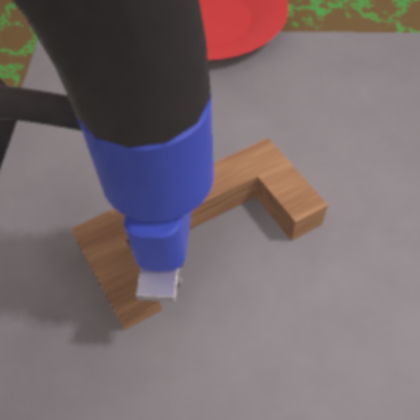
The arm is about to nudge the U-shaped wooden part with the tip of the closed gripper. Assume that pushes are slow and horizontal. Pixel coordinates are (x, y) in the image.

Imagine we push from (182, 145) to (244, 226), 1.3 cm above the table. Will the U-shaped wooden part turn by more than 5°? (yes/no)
yes
